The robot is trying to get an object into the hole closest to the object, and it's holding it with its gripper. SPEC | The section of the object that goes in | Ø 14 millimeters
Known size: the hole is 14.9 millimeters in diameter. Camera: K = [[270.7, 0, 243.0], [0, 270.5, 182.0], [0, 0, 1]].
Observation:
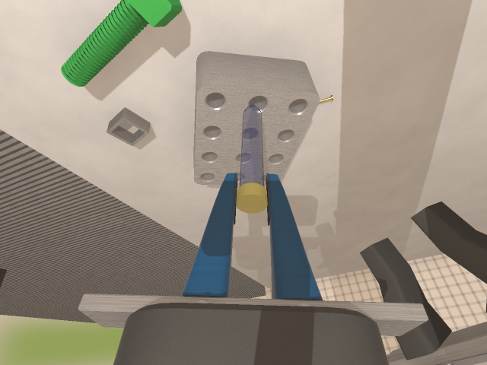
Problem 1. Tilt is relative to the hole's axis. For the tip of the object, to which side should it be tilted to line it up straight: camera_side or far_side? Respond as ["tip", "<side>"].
["tip", "camera_side"]

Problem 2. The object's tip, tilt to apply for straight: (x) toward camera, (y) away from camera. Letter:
x

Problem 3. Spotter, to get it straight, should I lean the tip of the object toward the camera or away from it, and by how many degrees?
Toward the camera, 9.7°

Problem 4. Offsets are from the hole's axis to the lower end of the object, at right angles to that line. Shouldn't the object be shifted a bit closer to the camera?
No

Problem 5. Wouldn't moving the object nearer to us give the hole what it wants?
No

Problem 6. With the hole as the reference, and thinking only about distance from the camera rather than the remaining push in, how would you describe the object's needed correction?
Further from the camera

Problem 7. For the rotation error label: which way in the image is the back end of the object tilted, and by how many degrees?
Left, 5.7°

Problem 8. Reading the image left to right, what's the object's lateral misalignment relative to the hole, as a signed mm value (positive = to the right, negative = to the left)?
-4.7 mm
